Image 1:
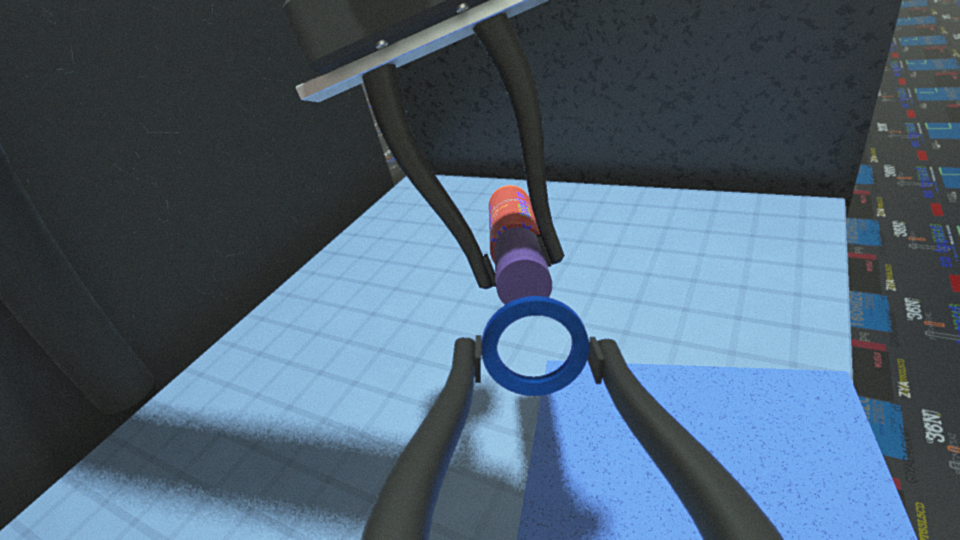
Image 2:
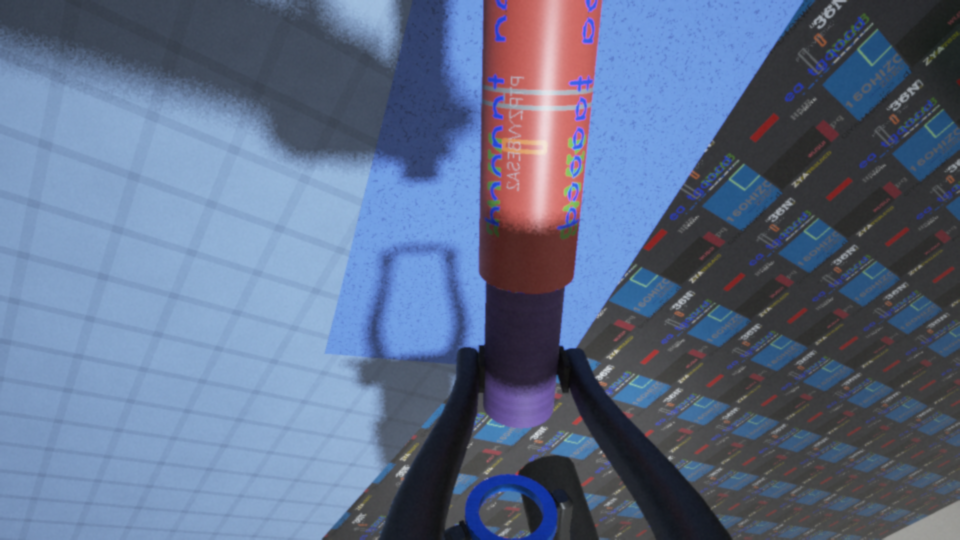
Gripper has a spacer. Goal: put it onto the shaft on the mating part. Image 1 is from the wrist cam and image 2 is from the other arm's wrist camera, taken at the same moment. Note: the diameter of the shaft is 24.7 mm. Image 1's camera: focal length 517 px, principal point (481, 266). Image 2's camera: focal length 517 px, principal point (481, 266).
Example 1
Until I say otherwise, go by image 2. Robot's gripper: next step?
It's lined up and straight, so slide it straight on.
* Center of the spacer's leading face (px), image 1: (534, 344)
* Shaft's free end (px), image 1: (524, 286)
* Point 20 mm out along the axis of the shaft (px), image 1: (527, 305)
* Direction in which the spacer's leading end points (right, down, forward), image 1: [0.01, -0.35, 0.94]
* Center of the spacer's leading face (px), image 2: (511, 509)
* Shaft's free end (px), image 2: (518, 403)
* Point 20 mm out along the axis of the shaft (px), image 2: (515, 447)
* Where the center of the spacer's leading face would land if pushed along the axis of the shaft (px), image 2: (517, 403)
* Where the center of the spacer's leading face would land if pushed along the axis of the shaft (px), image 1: (523, 286)
